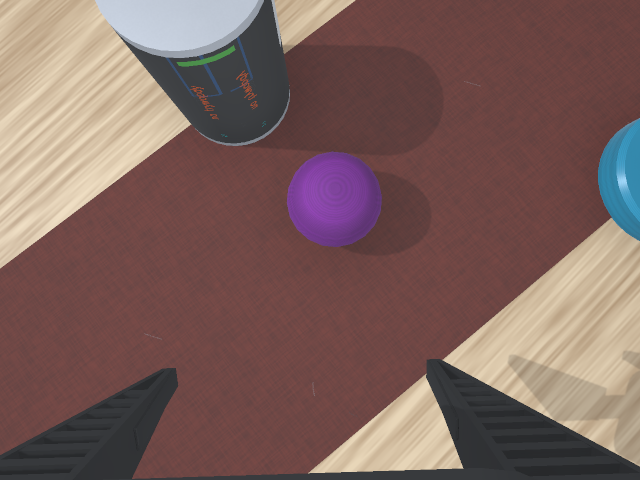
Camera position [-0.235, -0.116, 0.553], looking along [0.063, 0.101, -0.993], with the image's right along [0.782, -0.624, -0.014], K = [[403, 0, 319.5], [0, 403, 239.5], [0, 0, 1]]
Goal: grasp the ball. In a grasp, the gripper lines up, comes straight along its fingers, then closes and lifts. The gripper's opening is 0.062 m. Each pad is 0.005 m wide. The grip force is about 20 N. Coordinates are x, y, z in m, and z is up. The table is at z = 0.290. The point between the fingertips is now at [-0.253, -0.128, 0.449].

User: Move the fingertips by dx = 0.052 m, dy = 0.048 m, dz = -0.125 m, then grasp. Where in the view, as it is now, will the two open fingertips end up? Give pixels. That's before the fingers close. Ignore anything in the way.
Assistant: [280, 204] and [387, 200]

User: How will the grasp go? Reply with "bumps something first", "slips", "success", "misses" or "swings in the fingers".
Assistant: success

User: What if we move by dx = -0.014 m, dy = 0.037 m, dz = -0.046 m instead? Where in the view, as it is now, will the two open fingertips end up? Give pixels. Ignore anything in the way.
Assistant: [131, 292] and [299, 286]

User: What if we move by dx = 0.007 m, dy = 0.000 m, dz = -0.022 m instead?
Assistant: [222, 345] and [426, 338]

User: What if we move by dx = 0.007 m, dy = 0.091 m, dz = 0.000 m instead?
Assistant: [0, 91] and [227, 82]

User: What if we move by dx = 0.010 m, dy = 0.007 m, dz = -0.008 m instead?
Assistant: [201, 326] and [429, 318]

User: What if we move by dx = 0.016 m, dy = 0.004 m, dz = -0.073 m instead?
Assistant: [263, 307] and [406, 302]

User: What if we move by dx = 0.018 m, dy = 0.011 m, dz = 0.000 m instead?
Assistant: [210, 297] and [454, 288]

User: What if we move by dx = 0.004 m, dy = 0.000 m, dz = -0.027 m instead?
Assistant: [219, 349] and [414, 343]
